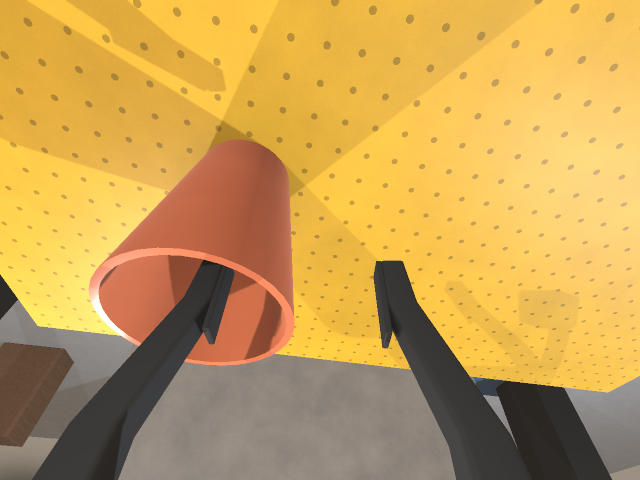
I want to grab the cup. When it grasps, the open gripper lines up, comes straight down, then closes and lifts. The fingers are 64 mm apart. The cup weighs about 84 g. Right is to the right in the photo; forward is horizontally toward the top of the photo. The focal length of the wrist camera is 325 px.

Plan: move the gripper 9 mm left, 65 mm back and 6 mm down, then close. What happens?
The fingers miss it, and close on air.

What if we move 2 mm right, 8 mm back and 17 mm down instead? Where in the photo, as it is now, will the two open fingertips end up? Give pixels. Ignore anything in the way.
[246, 250] and [373, 253]

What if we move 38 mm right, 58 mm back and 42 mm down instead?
[320, 280] and [416, 282]
